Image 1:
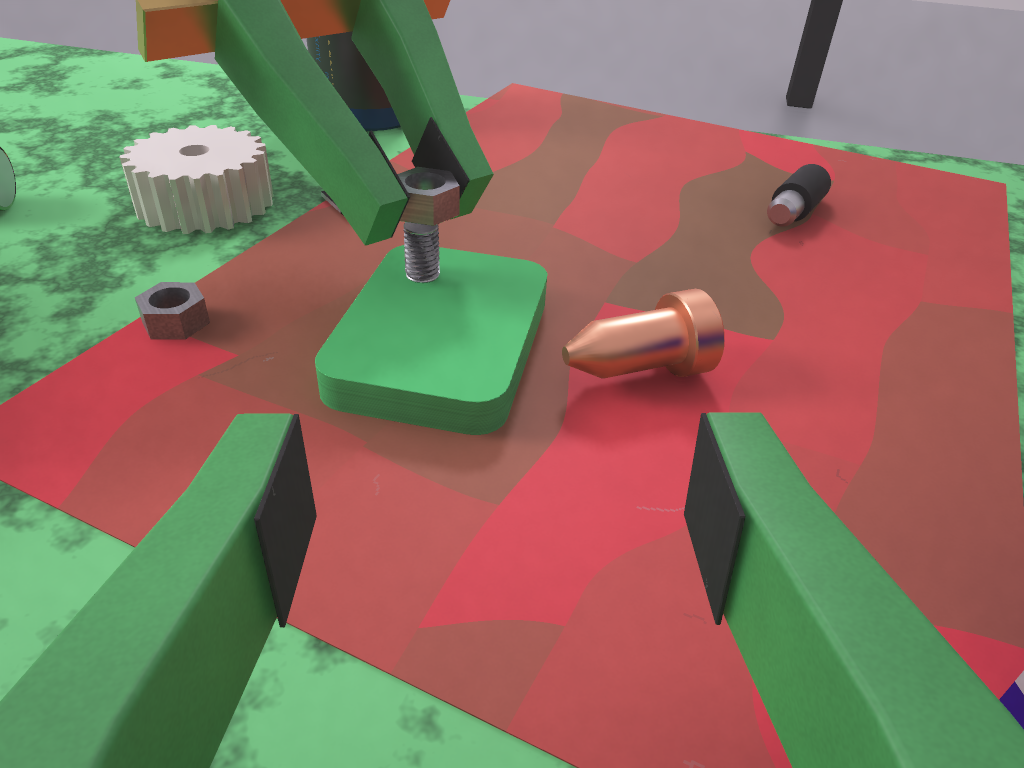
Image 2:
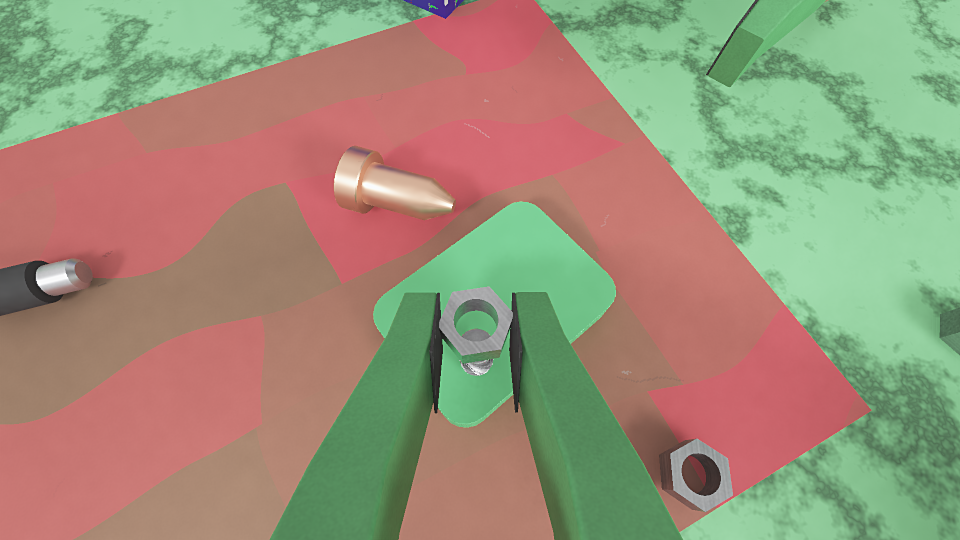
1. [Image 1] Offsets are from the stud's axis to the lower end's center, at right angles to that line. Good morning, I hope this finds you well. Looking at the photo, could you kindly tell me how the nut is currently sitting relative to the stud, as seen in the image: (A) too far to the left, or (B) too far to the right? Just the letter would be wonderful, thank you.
B
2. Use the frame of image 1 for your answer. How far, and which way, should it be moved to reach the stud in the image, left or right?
1.8 mm left
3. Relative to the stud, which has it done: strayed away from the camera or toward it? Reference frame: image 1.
toward
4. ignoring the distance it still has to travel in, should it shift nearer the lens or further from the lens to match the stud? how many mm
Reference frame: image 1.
further from the lens, 2.6 mm
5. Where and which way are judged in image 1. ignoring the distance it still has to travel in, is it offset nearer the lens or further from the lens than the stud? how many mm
nearer the lens, 2.6 mm
